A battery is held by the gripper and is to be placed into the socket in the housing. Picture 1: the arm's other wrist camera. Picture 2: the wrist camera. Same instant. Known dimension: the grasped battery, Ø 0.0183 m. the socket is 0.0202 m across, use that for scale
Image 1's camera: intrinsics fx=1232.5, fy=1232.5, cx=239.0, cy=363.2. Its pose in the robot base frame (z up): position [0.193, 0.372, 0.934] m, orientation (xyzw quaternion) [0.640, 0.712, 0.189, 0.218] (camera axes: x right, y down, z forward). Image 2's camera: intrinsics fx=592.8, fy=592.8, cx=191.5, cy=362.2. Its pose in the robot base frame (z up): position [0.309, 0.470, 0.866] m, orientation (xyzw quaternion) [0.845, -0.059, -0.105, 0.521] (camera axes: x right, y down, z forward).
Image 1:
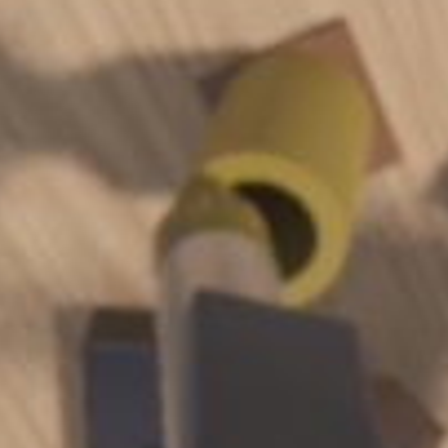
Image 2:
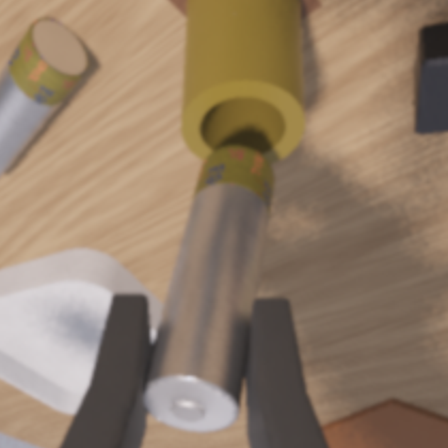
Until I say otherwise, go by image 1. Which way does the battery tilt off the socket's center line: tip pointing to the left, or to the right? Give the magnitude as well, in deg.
14° left
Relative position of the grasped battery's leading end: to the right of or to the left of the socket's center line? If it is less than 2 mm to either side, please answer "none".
left
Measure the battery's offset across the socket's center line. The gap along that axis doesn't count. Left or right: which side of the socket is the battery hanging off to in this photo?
left
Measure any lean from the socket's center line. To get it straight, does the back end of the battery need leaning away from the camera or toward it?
Away from the camera
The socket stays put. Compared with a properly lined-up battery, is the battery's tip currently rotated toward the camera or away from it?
The tip is rotated 9° away from the camera.
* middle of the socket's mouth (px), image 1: (257, 234)
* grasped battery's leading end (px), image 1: (210, 244)
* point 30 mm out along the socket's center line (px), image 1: (222, 339)
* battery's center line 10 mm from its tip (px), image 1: (215, 274)
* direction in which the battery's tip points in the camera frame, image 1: [-0.09, -0.54, 0.84]
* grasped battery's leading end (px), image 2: (236, 178)
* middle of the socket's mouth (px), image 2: (242, 129)
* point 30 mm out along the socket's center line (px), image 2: (241, 239)
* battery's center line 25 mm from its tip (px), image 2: (221, 251)
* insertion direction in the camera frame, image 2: [0.03, -0.94, 0.35]
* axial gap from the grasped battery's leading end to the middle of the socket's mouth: 9 mm
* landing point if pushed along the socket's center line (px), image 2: (237, 148)
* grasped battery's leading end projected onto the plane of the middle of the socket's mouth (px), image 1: (220, 217)
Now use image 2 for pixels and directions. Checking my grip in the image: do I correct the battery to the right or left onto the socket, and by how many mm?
Right, 1 mm
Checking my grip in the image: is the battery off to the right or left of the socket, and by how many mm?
Left, 1 mm
